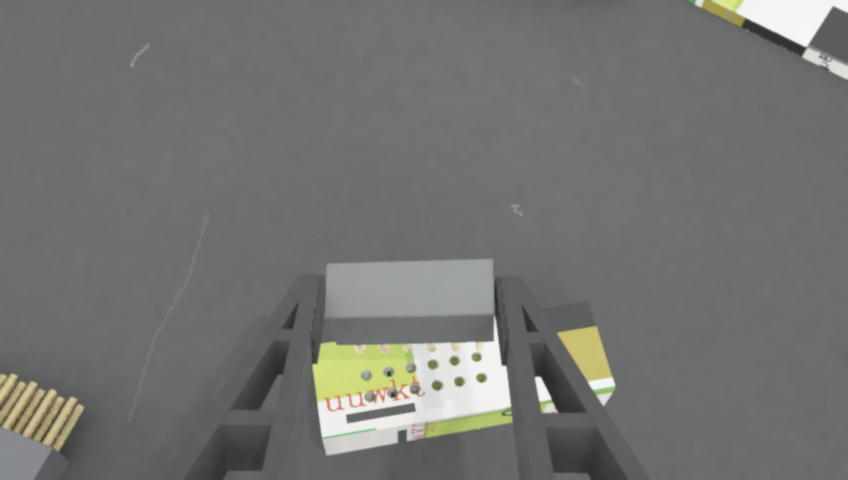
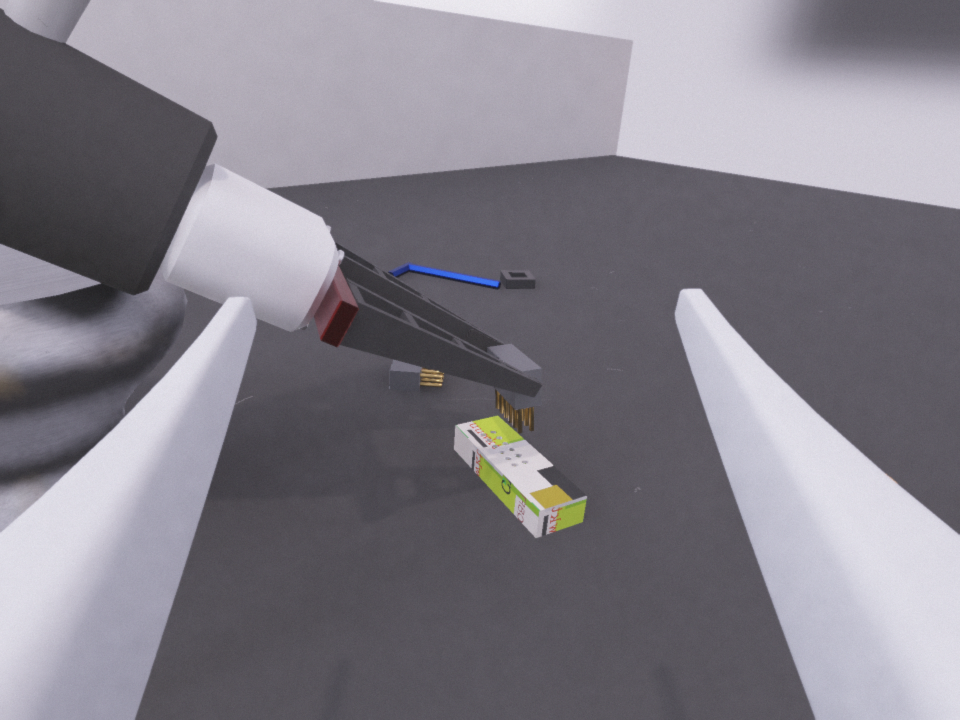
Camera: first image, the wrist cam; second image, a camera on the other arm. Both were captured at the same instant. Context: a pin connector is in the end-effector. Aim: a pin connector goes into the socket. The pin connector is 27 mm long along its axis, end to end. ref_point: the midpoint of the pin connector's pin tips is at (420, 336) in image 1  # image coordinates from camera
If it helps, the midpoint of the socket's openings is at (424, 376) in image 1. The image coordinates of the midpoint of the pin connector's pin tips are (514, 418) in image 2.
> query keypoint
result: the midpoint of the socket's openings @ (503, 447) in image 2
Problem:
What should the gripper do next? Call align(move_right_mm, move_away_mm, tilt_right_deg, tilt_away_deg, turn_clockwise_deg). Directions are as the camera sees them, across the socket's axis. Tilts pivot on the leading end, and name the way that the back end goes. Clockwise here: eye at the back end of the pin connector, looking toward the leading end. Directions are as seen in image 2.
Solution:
align(-3.2, -2.8, 6, -4, -11)
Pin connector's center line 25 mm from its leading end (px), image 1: (409, 292)
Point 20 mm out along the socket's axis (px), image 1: (426, 341)
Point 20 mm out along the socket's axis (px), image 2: (507, 405)
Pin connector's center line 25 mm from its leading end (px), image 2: (513, 362)
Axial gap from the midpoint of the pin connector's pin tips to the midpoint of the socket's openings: 12.9 mm
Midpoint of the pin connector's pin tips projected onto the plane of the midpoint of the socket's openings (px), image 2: (511, 444)
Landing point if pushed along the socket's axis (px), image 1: (418, 359)
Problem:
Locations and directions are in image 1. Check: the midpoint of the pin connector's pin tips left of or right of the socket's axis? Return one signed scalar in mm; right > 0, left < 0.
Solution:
-1.5
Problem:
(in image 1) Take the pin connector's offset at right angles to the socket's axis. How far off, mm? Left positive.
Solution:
1.5 mm
